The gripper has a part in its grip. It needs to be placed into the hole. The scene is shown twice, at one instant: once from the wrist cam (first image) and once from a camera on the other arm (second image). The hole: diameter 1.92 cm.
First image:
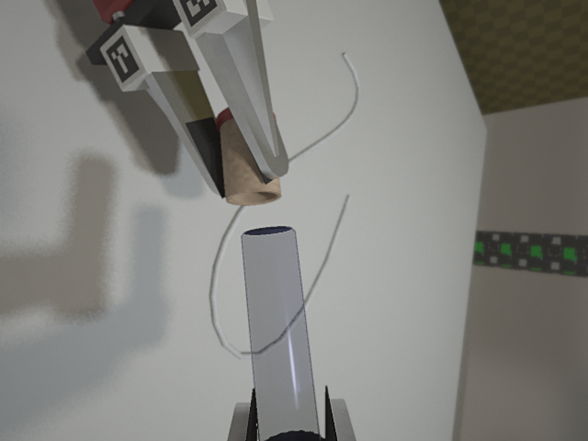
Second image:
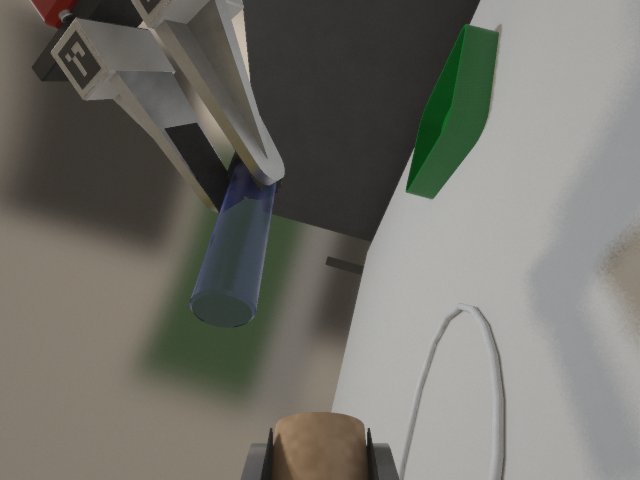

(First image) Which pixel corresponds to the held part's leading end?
(268, 230)
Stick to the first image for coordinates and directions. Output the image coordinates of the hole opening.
(253, 198)
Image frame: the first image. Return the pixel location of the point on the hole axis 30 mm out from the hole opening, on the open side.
(260, 269)
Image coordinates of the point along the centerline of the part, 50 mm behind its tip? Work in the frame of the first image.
(286, 408)
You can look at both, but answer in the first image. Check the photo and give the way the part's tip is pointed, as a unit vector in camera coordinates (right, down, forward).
[-0.12, -0.98, 0.17]
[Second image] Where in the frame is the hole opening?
(320, 427)
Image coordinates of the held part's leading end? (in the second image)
(222, 312)
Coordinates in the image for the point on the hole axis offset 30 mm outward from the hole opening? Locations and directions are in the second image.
(320, 327)
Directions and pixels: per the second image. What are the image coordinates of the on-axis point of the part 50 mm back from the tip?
(251, 194)
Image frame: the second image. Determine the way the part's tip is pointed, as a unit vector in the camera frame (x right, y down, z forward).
[0.00, 0.70, -0.72]
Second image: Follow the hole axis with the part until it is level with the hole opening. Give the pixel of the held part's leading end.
(203, 390)
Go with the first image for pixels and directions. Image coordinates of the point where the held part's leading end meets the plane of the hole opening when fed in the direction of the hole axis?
(261, 169)
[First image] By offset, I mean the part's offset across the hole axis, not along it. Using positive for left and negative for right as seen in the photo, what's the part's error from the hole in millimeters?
-3.9 mm
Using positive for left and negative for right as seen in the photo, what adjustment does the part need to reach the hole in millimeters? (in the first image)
+3.9 mm
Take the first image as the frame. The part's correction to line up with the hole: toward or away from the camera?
Away
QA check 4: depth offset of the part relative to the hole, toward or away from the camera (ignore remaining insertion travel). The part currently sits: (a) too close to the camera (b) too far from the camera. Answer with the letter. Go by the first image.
a
